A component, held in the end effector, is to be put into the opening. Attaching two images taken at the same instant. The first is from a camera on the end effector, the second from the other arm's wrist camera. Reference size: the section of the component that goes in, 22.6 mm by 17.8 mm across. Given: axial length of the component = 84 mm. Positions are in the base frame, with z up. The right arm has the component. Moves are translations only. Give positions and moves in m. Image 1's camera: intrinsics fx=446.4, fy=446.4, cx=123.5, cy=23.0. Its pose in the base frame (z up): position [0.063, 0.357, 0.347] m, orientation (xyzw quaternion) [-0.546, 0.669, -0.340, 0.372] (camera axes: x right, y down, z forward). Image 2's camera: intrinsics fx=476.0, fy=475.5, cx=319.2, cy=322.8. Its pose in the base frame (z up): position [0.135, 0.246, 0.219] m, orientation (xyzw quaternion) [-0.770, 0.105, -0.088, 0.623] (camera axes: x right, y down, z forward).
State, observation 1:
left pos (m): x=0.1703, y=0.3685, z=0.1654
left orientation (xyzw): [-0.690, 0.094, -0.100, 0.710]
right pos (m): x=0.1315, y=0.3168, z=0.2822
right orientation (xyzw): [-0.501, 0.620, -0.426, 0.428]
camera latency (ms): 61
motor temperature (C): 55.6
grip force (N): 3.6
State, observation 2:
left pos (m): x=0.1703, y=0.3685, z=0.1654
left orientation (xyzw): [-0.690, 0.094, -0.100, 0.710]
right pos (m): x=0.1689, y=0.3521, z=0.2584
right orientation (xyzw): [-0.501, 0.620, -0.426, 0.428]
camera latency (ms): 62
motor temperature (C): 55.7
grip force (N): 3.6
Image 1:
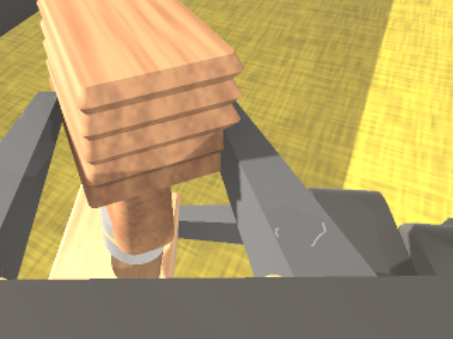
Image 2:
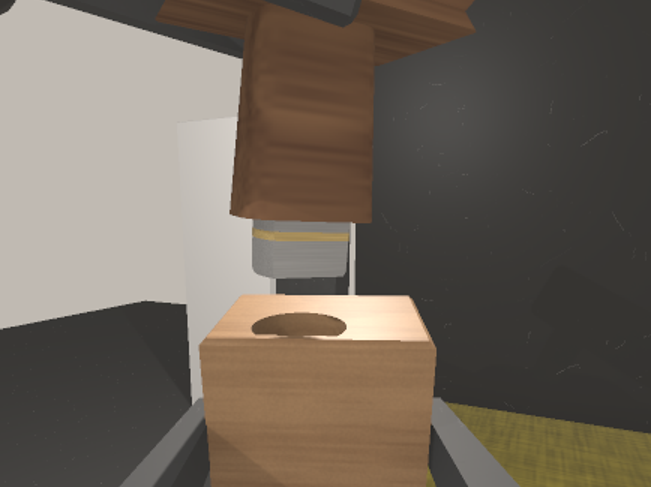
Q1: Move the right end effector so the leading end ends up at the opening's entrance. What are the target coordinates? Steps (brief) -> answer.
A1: Now at x=0.1689, y=0.3521, z=0.2584
Move by x=-0.0003, y=-0.0010, z=-0.0130
x: 0.1689 - 0.0003 = 0.1686
y: 0.3521 - 0.0010 = 0.3511
z: 0.2584 - 0.0130 = 0.2454
Answer: x=0.1686, y=0.3511, z=0.2454
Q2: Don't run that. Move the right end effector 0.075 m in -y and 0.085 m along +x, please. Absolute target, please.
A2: x=0.2539, y=0.2771, z=0.2584
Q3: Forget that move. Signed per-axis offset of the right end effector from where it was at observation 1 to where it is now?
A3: x=0.0374, y=0.0353, z=-0.0238
